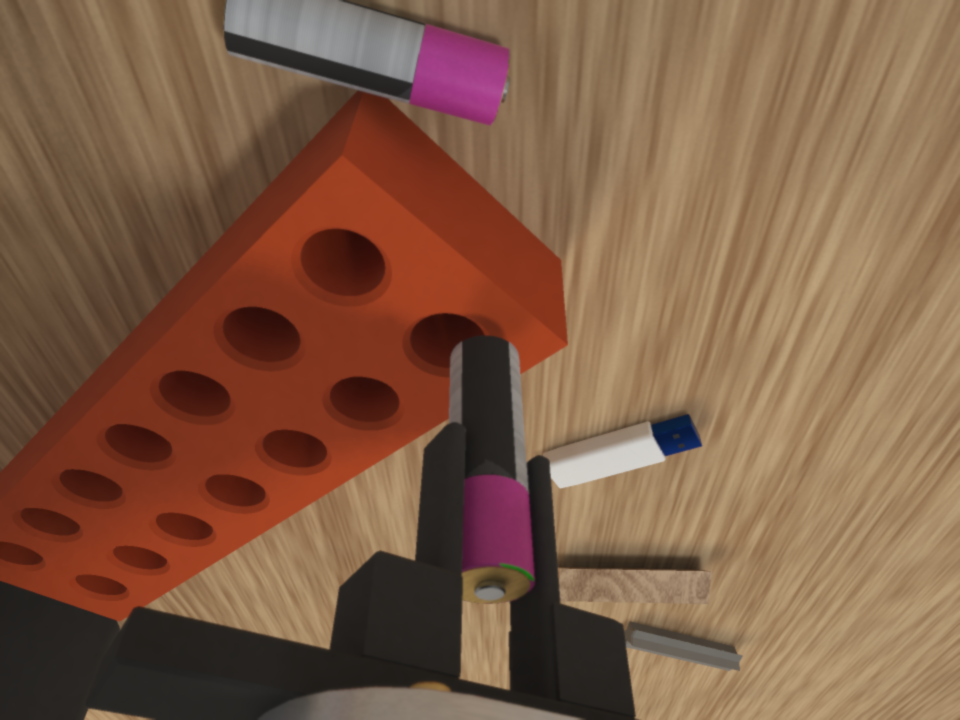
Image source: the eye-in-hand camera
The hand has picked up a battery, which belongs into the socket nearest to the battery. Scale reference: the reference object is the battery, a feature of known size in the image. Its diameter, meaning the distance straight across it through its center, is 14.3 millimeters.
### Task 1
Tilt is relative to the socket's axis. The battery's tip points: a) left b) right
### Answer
a
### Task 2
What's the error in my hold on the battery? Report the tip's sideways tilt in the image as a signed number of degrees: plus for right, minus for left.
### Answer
-3°
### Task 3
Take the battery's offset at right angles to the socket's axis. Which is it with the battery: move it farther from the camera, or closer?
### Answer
Move it farther from the camera, 3.6 mm.
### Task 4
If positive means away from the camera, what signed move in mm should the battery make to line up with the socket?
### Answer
+3.6 mm
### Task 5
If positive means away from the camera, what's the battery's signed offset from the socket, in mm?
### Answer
-3.6 mm
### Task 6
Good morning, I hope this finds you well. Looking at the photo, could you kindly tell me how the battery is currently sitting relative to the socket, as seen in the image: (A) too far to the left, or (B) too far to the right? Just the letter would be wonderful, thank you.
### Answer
B
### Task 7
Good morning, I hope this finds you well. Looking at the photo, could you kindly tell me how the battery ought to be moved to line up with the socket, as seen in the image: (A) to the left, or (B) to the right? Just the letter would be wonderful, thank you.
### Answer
A
